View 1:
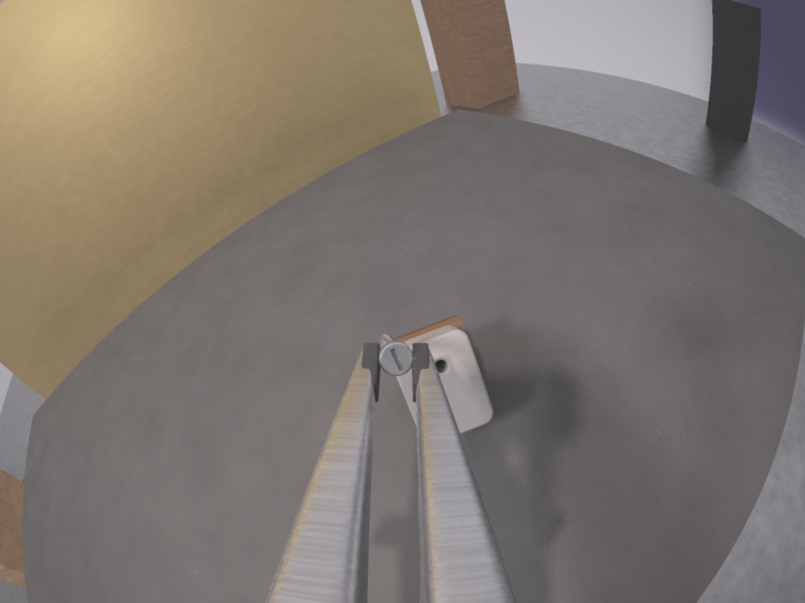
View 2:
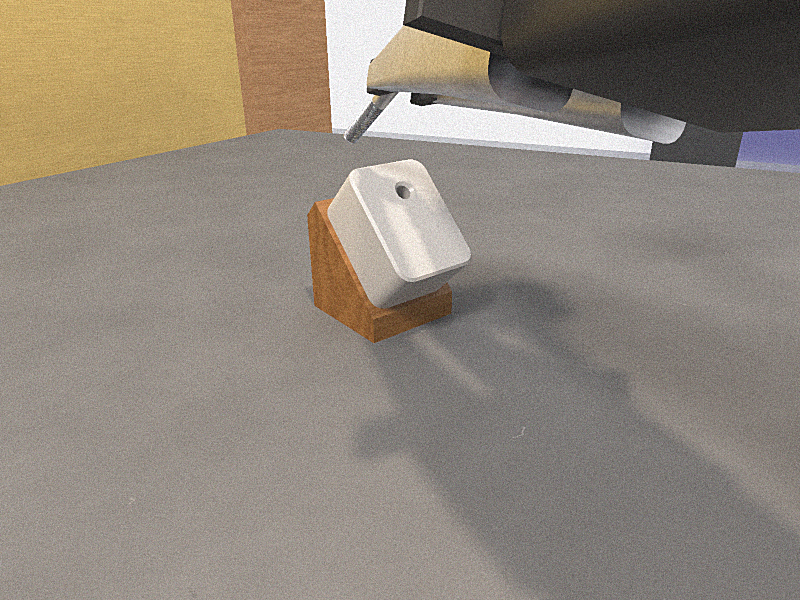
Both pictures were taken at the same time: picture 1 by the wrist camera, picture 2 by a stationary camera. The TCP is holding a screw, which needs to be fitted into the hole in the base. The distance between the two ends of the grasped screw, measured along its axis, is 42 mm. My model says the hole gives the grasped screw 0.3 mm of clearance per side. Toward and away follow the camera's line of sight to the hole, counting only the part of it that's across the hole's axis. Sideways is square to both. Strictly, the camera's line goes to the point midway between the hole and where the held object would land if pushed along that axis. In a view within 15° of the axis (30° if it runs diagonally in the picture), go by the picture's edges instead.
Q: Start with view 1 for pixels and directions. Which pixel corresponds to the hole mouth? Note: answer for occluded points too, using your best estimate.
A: [441, 366]
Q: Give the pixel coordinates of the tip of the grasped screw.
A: [386, 340]
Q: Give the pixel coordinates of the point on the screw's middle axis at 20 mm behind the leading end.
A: [390, 348]
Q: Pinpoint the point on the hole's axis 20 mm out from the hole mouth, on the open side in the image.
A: [446, 376]
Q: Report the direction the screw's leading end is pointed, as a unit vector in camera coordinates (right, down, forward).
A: [-0.13, -0.03, 0.99]
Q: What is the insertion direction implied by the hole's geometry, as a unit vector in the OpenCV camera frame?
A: [0.00, -0.02, 1.00]
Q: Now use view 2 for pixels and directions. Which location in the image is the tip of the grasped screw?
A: [350, 137]
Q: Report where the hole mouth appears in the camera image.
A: [404, 190]
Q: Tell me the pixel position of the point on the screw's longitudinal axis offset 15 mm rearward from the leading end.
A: [370, 113]
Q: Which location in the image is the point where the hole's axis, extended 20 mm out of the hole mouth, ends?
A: [428, 161]
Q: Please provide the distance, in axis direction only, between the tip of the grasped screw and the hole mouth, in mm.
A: 9 mm
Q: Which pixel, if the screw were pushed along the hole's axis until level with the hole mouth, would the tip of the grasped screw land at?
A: [341, 151]
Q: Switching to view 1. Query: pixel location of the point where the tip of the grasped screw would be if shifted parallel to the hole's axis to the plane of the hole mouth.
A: [386, 338]
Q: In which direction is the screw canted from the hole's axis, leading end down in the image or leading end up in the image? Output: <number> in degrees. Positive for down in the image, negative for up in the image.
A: -1
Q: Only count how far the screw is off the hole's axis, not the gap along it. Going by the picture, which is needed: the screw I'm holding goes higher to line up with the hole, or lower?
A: lower
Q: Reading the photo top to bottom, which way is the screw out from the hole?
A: Toward the top
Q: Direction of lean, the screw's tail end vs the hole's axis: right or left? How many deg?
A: right, 8 deg
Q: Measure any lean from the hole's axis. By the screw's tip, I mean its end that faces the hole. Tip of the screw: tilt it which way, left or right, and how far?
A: 8° to the right
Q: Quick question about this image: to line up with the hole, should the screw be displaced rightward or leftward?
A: It should be displaced rightward.
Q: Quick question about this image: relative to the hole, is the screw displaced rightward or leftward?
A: It's displaced leftward.
